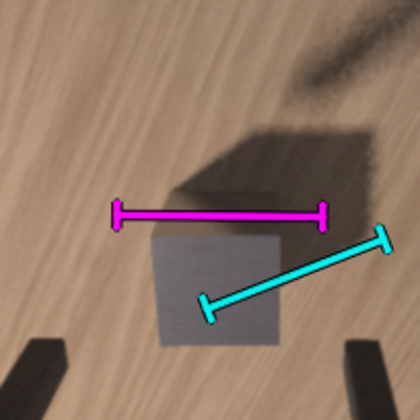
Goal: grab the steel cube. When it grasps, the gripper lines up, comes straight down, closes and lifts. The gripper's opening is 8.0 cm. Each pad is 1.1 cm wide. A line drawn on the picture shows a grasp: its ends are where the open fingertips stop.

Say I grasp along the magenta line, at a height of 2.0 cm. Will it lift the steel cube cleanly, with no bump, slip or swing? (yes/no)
yes
